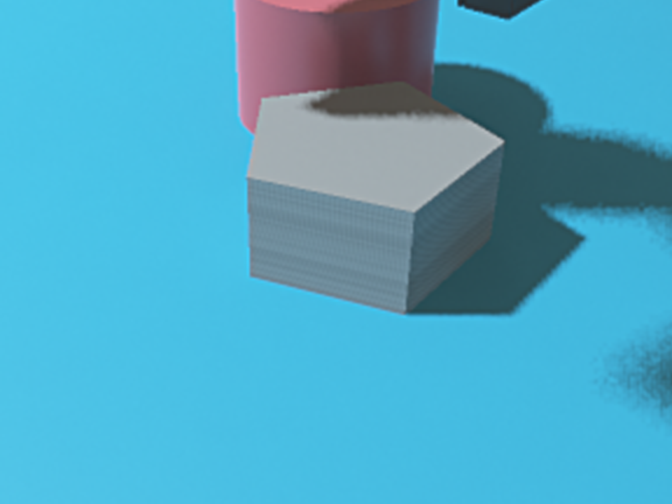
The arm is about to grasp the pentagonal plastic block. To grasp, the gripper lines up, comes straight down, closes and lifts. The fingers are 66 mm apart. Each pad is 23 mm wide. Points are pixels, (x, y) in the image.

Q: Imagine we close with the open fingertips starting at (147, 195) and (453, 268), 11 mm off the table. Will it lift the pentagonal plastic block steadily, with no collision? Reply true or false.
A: true
